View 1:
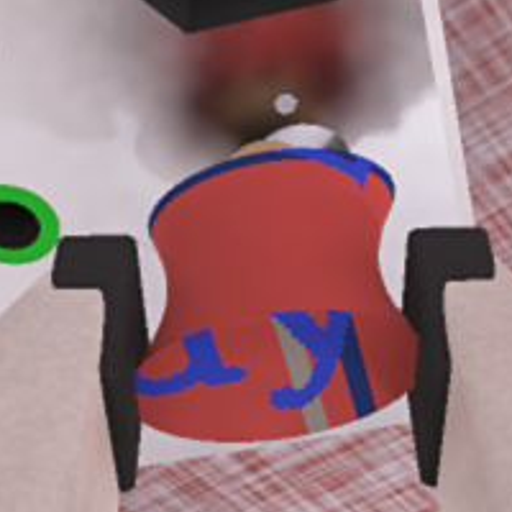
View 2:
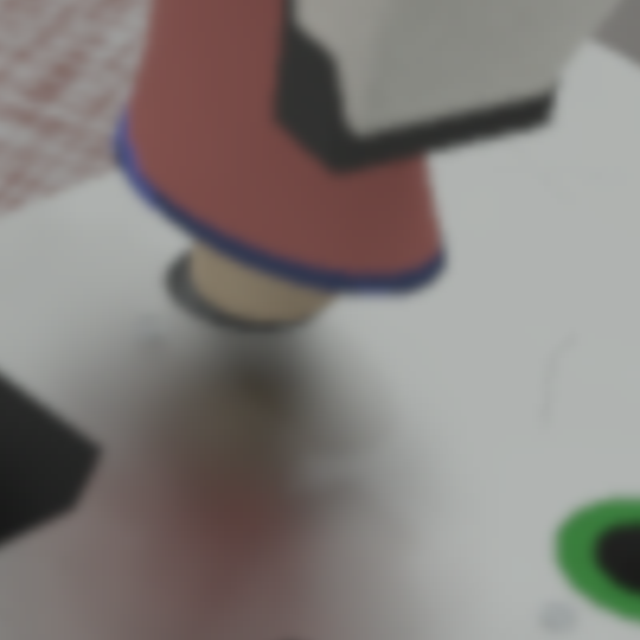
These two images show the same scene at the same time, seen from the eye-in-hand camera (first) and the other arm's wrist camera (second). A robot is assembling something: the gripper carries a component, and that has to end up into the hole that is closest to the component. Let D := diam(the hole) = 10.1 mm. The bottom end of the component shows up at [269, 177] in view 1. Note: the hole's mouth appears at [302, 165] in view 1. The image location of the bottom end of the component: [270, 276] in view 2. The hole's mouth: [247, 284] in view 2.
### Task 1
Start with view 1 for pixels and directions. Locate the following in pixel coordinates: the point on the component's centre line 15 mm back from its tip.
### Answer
[271, 274]

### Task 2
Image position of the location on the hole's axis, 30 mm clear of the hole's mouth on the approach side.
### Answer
[317, 387]

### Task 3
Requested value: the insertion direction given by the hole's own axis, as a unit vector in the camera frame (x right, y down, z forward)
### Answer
[0.00, -0.61, 0.80]

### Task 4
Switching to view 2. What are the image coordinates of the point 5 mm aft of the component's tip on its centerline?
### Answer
[275, 205]

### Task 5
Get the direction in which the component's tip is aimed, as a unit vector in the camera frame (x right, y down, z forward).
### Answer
[0.00, 0.74, 0.68]

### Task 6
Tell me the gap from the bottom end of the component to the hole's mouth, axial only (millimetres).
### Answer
3.0 mm

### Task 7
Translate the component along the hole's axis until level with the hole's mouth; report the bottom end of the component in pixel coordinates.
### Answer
[266, 317]

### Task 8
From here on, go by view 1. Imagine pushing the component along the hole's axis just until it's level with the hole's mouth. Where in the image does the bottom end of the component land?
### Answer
[268, 160]

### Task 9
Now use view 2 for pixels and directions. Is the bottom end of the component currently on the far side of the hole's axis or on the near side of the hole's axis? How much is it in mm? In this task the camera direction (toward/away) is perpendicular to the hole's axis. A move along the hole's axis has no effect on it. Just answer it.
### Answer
near side, 3.3 mm

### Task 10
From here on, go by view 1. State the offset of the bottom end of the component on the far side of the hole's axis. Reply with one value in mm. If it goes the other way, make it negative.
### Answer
-0.8

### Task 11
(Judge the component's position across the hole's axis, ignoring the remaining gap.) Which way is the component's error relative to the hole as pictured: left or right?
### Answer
Left

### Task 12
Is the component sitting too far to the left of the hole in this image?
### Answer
Yes
